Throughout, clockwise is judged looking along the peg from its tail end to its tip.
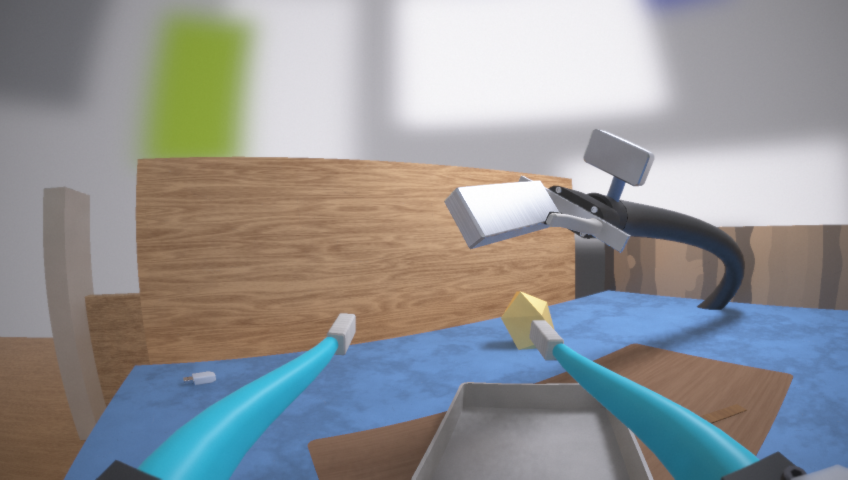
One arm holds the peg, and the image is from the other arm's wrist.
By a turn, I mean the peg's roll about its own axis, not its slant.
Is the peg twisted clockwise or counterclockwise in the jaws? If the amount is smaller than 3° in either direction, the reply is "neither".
counterclockwise
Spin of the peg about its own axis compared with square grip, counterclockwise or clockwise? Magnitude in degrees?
counterclockwise, 30°
